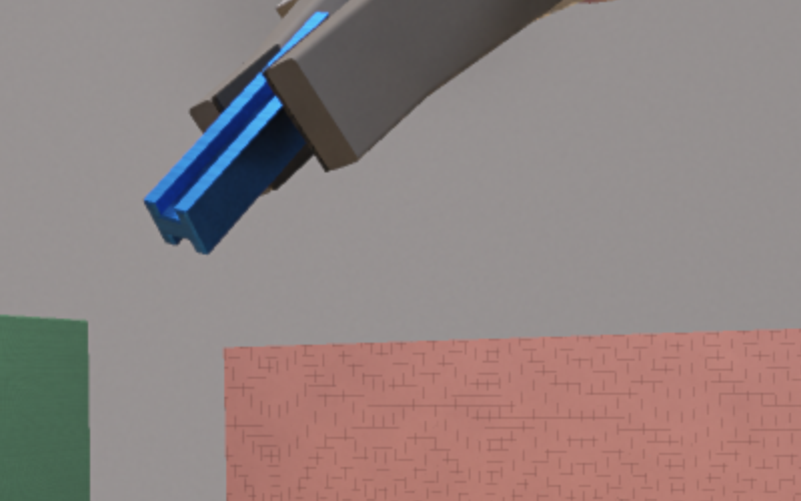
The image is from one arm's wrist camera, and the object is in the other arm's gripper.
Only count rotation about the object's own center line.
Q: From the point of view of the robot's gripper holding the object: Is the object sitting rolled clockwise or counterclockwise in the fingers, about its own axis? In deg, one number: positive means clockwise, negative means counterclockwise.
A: -25

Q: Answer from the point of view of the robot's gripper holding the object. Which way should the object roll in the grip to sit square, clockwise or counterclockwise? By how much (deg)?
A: 25° clockwise

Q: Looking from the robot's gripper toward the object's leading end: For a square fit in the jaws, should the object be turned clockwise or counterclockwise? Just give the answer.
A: Clockwise

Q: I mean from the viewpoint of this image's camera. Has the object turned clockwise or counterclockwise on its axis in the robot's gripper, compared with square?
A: Clockwise

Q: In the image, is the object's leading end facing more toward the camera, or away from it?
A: Toward
